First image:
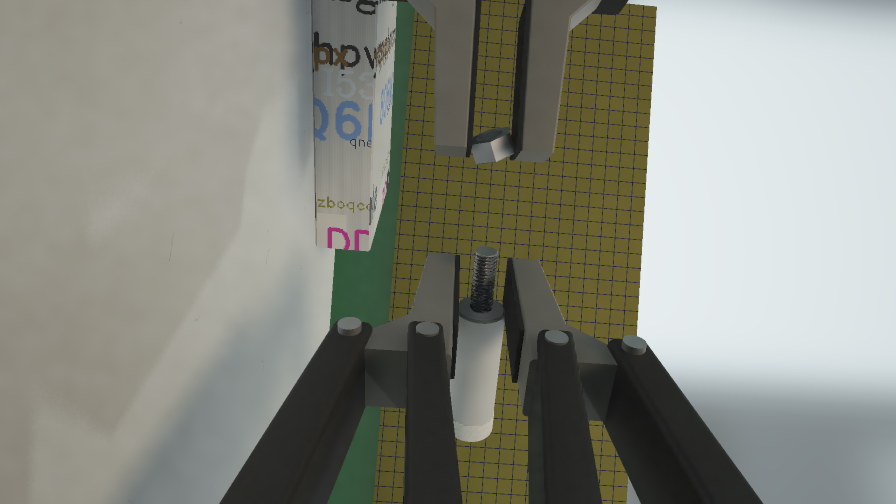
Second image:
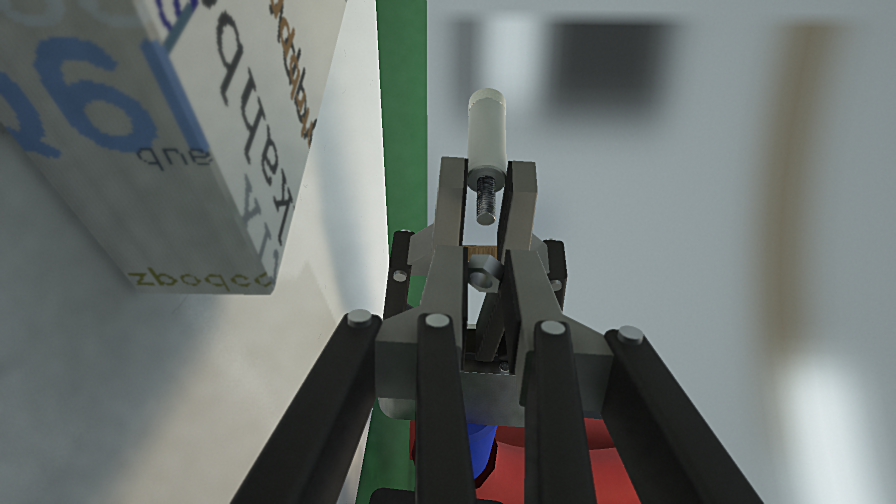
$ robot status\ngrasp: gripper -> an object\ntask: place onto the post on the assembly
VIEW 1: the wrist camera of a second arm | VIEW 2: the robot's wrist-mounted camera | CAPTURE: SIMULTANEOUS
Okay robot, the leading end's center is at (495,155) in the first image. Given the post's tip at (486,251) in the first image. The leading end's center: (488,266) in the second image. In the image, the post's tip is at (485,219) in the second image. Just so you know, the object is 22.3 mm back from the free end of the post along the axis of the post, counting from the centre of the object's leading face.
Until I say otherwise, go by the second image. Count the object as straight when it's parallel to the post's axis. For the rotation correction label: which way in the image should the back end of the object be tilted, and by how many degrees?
Right, 21°
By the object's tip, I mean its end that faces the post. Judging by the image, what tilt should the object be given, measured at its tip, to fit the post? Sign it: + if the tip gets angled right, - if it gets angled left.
-21°
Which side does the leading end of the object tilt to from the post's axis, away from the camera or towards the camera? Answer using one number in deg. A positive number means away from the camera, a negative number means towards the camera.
1
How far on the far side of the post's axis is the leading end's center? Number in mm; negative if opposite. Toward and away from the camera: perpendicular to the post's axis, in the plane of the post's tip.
-6
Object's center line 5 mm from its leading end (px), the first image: (489,136)
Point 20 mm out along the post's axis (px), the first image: (494,173)
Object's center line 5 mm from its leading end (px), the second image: (481,280)
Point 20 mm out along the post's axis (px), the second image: (485,273)
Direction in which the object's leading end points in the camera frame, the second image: [0.41, -0.72, 0.56]
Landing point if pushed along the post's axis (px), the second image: (488,205)
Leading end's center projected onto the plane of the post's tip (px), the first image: (486,240)
